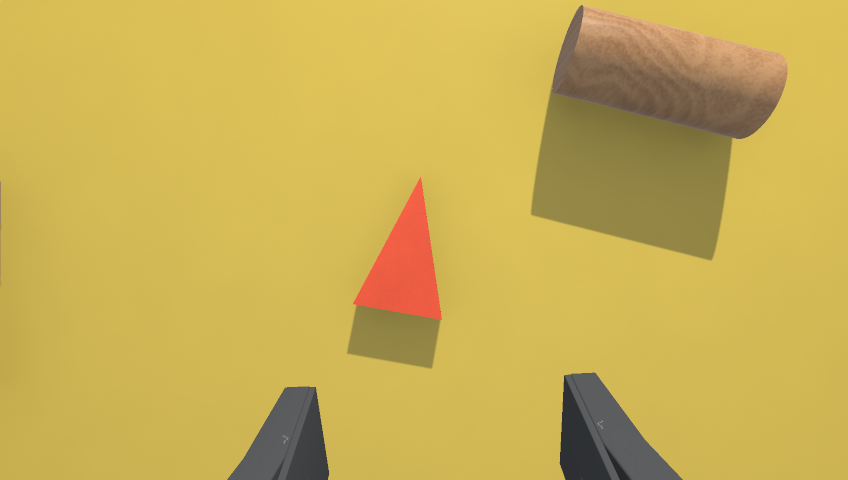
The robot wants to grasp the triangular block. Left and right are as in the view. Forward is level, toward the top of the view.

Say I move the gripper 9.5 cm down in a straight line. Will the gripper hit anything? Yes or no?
No
